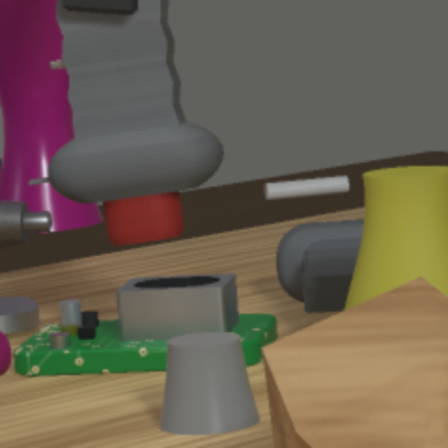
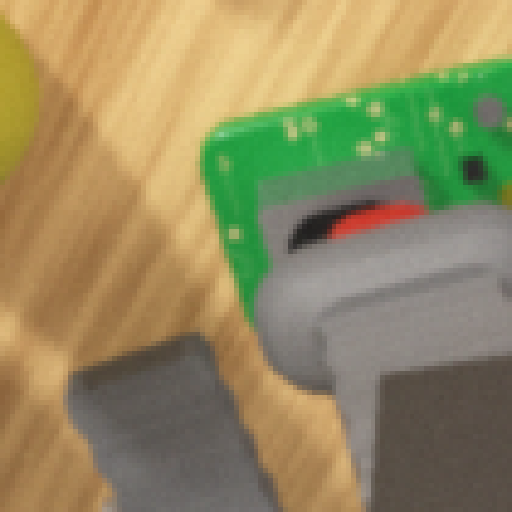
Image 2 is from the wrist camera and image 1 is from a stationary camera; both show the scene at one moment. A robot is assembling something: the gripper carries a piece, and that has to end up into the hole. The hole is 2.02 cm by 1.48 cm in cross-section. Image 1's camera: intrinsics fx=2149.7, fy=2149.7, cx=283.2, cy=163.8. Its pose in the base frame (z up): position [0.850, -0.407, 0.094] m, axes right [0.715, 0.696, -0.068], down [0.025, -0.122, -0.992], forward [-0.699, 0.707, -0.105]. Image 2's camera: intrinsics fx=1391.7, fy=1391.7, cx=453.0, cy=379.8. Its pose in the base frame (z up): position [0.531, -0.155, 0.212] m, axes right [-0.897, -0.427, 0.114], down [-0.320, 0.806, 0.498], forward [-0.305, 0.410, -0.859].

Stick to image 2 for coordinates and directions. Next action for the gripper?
Tilt the piece's rear end 5 degrees left and 2 degrees to the near side, pivoting on its tip. Move the piece 4.6 mm left and 5.5 mm to the far side. Then push it straight in.

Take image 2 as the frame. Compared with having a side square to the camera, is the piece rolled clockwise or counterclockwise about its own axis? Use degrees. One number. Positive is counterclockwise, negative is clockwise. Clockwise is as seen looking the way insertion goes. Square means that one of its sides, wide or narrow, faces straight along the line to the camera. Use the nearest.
-6

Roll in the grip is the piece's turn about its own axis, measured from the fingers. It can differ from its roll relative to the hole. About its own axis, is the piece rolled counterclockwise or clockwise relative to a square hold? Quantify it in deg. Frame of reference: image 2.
0 degrees
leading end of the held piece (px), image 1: (147, 239)
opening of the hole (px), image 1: (176, 282)
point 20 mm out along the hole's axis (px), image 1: (170, 196)
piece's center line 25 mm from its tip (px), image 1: (131, 131)
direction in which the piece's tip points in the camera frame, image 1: [0.15, 0.99, 0.04]
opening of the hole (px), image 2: (352, 249)
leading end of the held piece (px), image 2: (382, 242)
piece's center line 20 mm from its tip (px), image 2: (407, 308)
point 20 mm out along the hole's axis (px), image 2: (359, 308)
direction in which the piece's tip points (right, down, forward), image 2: [-0.21, -0.52, 0.83]
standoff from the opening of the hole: 10.9 mm
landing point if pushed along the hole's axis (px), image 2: (377, 212)
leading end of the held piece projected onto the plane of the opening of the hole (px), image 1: (150, 287)
